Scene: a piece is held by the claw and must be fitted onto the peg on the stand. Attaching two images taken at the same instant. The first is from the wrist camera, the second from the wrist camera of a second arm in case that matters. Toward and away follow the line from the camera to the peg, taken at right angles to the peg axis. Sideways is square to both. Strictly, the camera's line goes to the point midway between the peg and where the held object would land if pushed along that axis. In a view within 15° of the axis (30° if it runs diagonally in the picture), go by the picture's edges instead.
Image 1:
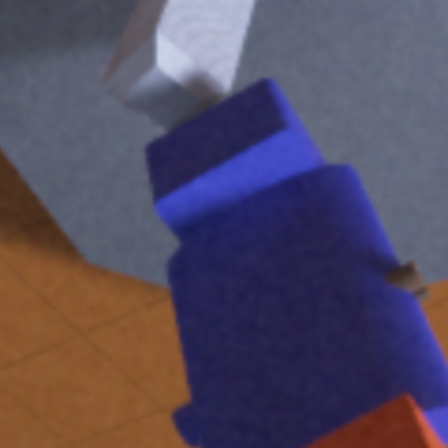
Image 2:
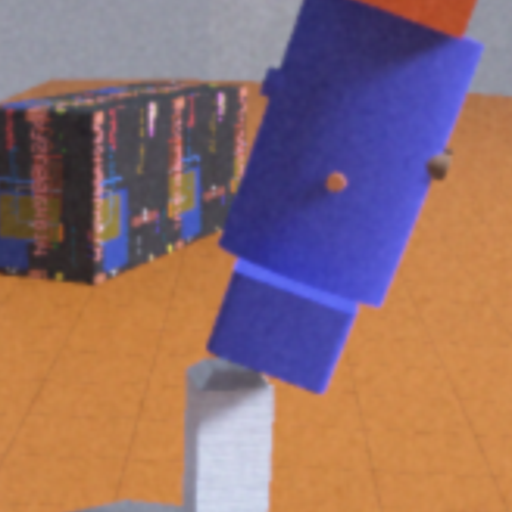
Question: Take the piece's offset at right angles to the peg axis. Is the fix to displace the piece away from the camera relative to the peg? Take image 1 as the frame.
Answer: No
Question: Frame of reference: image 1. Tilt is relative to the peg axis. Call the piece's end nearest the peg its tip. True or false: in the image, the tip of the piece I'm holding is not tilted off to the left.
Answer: False
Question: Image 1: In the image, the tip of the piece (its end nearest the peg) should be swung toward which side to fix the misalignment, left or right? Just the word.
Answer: right
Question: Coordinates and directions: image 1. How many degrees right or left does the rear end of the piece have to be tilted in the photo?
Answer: 15° left.
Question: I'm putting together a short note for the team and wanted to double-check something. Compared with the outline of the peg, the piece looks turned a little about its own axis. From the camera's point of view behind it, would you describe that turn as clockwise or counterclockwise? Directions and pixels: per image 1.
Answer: Clockwise
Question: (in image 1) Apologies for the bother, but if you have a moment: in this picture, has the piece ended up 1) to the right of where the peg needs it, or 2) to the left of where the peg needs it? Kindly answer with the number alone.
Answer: 1
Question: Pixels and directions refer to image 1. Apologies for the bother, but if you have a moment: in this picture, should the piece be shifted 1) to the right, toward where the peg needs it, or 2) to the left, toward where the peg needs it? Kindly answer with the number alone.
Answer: 2
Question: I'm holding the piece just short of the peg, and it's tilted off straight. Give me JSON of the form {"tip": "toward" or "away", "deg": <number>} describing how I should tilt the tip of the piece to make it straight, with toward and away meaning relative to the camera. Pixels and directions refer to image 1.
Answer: {"tip": "toward", "deg": 10}
